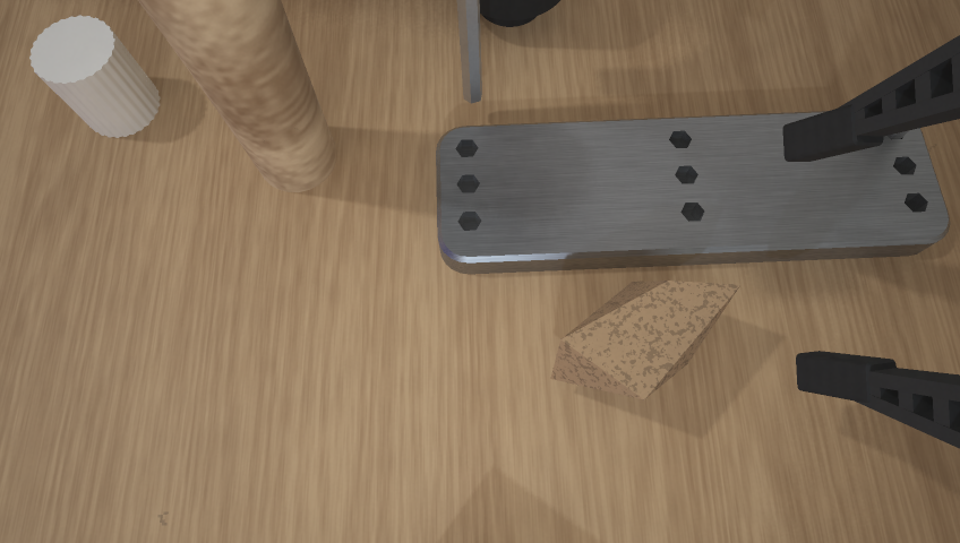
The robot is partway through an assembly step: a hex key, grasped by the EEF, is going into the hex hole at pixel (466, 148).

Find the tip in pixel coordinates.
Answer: [472, 96]

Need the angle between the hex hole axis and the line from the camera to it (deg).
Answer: 32

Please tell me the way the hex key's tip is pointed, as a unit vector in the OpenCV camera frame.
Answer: [0.03, 0.45, 0.89]

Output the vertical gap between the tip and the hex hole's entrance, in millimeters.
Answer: 0.4

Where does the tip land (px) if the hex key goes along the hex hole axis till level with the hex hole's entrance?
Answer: [473, 97]

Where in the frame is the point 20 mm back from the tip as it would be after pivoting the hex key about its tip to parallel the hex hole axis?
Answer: [471, 49]

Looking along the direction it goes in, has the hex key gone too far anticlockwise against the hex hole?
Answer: Yes

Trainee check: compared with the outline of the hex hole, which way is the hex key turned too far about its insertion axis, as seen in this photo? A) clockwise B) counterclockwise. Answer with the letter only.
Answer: B

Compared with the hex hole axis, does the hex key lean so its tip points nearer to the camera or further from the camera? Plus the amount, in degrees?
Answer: 6 degrees nearer

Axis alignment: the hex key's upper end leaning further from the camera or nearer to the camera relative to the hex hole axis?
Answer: Further

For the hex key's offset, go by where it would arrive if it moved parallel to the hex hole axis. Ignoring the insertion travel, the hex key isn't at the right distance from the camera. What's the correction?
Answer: Bring it closer to the camera.

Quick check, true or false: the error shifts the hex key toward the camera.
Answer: False

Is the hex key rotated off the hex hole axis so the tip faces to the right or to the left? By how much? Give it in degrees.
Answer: 0 degrees
